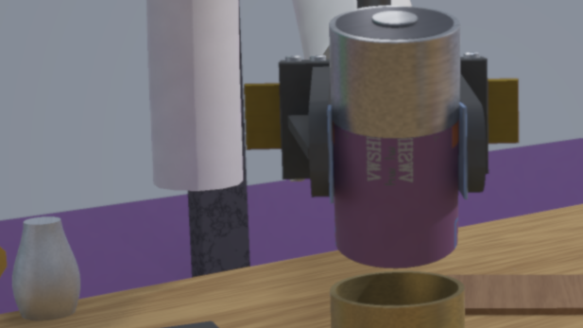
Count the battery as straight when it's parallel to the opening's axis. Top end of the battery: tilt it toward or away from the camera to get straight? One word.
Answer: away
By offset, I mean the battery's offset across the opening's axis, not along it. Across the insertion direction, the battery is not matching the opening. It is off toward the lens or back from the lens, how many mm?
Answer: Toward the lens, 3.1 mm.
